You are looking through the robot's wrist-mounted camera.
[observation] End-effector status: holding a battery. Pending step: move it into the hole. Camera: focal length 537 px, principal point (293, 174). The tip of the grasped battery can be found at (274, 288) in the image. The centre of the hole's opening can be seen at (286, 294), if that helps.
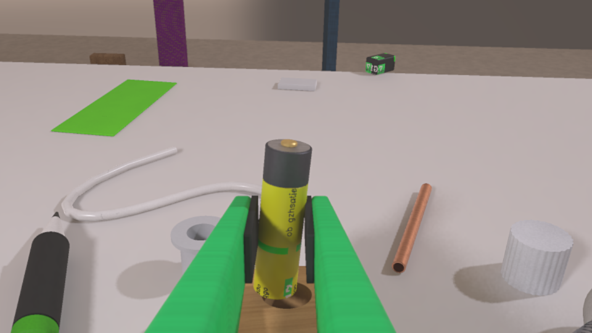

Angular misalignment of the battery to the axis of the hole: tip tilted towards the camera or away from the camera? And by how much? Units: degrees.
away, 0.5°

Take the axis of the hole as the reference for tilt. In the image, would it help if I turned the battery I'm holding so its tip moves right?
Yes
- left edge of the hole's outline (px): (261, 294)
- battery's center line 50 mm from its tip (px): (289, 145)
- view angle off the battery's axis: 57.9°
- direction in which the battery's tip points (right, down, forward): [-0.10, 0.93, 0.34]
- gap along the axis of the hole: 2.9 mm
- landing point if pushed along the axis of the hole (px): (274, 295)
